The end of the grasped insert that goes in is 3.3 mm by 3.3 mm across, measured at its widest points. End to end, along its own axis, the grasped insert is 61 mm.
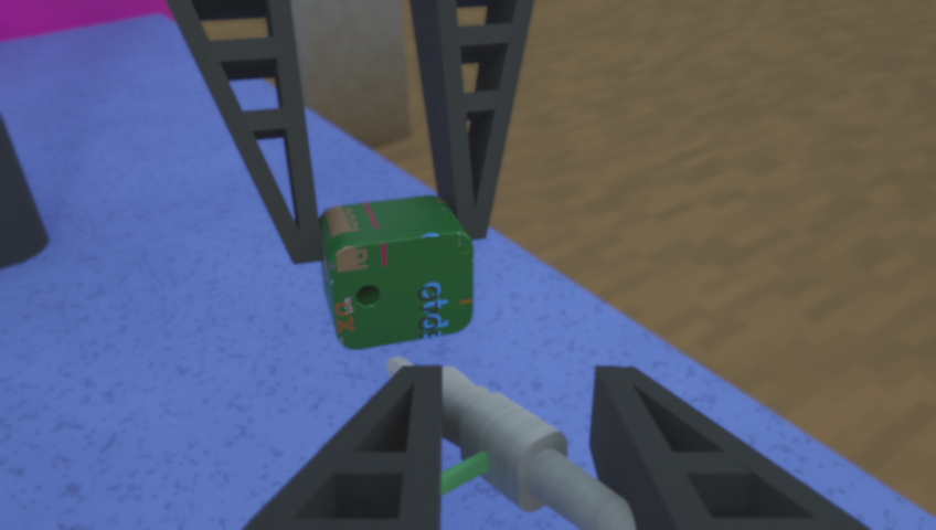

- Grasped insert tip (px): (389, 362)
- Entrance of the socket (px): (368, 296)
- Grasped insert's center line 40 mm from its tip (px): (583, 501)
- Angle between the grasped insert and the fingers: 36°
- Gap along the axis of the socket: 15.5 mm
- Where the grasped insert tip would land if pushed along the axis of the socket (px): (370, 308)
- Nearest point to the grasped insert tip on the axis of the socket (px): (387, 348)
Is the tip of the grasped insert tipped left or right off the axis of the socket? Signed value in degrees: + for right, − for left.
-21
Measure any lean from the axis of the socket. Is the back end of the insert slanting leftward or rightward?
It slants rightward.
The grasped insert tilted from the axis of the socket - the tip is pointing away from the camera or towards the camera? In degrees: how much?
Away, 2°
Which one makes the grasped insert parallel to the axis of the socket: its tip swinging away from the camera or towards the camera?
Towards
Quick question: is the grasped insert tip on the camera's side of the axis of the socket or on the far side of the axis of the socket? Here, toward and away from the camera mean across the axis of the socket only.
Far side
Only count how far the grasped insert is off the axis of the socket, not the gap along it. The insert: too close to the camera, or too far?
Too far
